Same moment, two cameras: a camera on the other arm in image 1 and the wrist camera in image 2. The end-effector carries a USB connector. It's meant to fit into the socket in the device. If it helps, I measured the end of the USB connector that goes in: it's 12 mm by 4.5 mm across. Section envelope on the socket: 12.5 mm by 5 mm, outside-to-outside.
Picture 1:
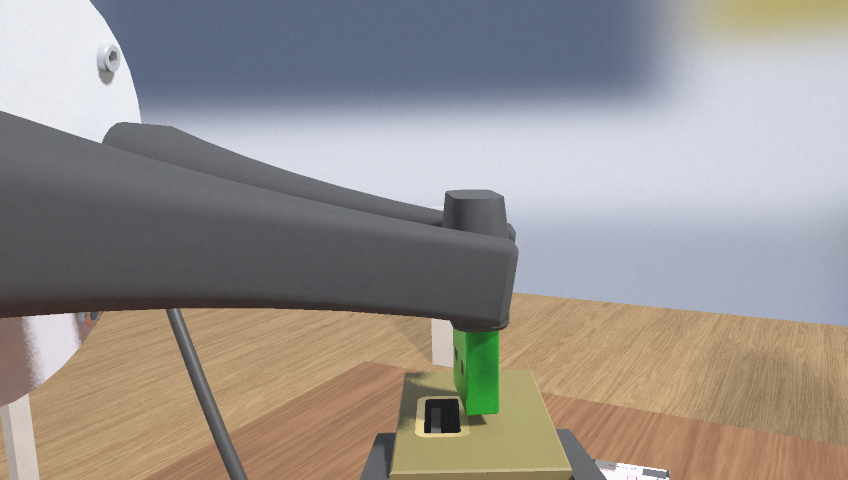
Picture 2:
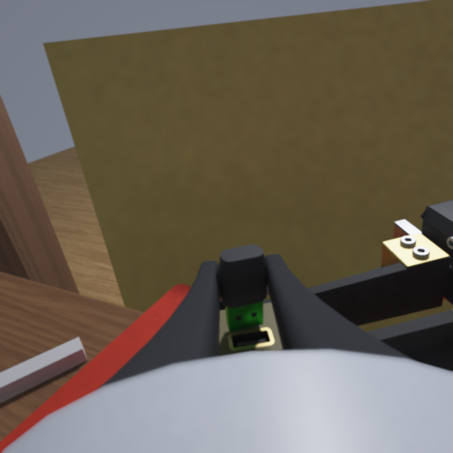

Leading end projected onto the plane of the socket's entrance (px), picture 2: (245, 328)
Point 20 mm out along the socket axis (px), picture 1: (437, 277)

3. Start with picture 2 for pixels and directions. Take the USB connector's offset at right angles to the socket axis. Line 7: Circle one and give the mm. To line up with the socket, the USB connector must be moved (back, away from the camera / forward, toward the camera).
Forward, toward the camera, 5 mm
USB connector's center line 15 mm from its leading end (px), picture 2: (243, 290)
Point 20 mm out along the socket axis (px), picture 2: (247, 293)

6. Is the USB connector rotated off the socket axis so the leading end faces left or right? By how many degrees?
2° left

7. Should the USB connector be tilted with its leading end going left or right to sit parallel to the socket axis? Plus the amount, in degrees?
2° right

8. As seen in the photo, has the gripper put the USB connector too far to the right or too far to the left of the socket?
It has put it too far to the left.
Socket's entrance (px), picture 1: (442, 415)
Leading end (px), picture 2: (244, 323)
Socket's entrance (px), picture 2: (250, 338)
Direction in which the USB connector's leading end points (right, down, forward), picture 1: [0.02, 0.99, 0.17]

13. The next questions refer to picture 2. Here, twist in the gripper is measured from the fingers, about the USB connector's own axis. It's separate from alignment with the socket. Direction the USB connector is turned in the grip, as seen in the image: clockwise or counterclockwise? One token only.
counterclockwise

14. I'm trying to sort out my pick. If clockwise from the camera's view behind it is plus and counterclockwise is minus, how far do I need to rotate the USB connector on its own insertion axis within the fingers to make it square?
13°

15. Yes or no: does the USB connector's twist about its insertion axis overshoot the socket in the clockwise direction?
No
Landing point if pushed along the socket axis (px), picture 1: (475, 411)
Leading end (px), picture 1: (475, 397)
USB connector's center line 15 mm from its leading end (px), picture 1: (474, 296)
